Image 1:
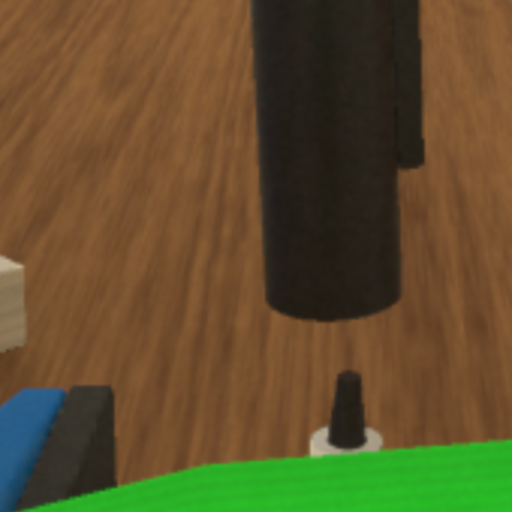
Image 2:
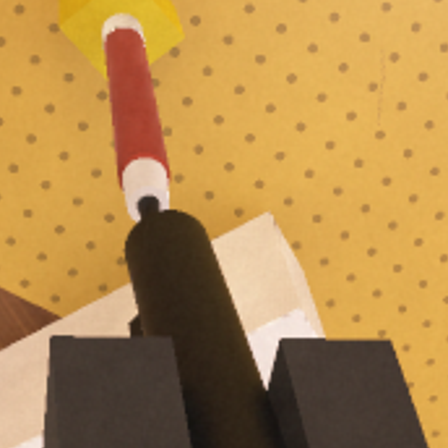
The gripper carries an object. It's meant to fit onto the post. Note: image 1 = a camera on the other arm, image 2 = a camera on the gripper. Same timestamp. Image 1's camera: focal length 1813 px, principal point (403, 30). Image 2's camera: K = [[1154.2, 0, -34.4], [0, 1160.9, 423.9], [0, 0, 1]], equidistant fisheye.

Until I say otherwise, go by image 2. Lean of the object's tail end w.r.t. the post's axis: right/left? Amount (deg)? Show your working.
Leading end at (166, 247)
30 mm back along its center line: (202, 362)
If it were straight, that would be at (184, 365)
The difference has a component of 17.8 px right
At about 8.07 px/mm, that's 17.8 / 8.07 = 2.2 mm
Its tail end leans asin(2.2 / 30) = 4° that way, so its leading end points left
Answer: Right, 4 deg
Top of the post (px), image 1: (349, 376)
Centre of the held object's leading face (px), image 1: (333, 297)
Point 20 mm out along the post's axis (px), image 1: (356, 168)
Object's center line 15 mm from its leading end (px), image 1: (327, 139)
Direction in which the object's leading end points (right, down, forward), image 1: [0.03, 0.98, 0.22]
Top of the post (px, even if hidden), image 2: (151, 225)
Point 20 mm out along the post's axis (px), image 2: (160, 293)
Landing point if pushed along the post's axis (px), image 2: (163, 224)
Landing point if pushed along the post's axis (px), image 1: (331, 372)

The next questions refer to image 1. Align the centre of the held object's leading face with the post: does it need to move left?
No

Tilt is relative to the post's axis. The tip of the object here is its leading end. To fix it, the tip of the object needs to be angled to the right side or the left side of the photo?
It needs to be angled to the left side.

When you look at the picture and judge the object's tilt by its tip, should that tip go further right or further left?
The tip should go further left.
